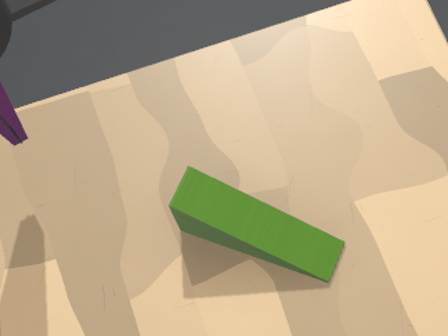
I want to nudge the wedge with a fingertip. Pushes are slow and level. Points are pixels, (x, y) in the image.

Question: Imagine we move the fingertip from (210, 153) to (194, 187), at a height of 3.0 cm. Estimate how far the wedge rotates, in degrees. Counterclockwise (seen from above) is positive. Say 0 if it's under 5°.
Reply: 16
